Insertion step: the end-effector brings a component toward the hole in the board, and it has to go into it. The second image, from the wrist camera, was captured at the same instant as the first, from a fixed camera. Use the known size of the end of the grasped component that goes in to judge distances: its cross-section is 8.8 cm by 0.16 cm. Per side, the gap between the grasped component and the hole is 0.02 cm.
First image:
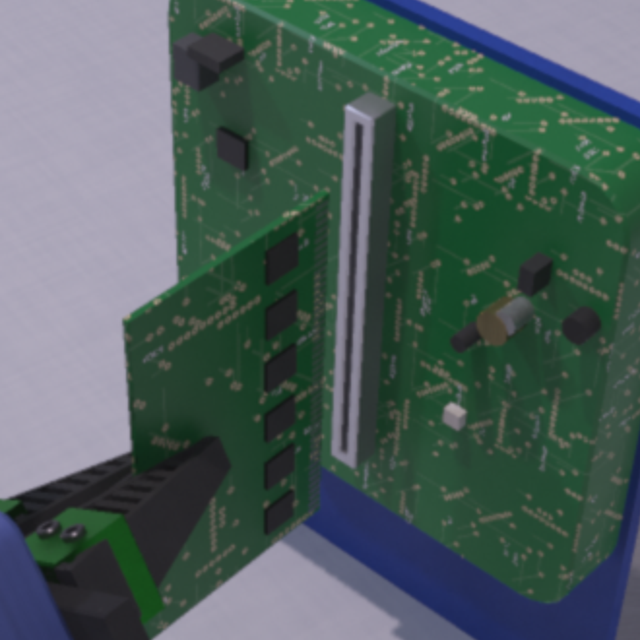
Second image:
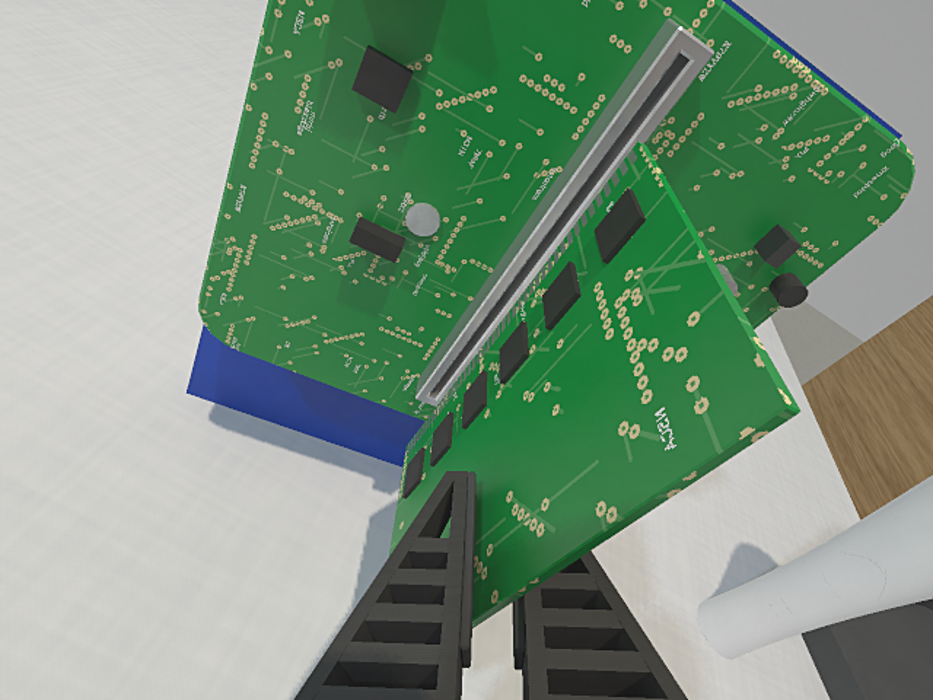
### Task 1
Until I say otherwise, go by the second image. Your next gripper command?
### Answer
Move the component 6.6 mm right and 9.4 mm towards the camera. Then slide it straight in.
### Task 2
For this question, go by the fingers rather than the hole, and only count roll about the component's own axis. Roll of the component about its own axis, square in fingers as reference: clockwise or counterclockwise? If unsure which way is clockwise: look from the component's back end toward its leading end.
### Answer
Clockwise
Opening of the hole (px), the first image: (349, 302)
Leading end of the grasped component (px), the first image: (321, 361)
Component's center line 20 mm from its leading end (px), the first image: (256, 407)
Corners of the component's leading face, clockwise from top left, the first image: (323, 197), (329, 201), (320, 502), (315, 498)
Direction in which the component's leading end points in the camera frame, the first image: [0.68, -0.50, 0.54]
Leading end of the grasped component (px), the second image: (496, 332)
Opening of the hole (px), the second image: (526, 271)
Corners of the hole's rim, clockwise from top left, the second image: (672, 65), (682, 72), (438, 395), (431, 392)
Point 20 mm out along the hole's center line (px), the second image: (531, 334)
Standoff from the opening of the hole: 7.9 mm
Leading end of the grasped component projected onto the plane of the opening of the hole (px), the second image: (496, 309)
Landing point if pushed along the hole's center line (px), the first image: (346, 343)
